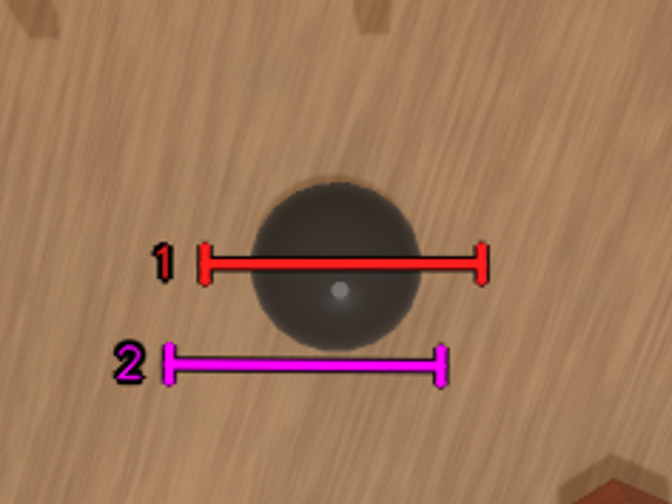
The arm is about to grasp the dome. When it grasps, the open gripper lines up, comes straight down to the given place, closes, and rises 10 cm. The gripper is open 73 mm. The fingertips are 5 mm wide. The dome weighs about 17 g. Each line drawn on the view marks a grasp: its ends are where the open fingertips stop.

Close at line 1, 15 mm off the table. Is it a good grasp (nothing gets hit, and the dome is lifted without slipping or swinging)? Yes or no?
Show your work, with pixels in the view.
Open fingertips: (204, 264) and (481, 263)
Way in: clear.
The fingers overlap it by 8 mm from their tips.
They meet a corner or a slope.
That's too steep for friction to hold.
Answer: No
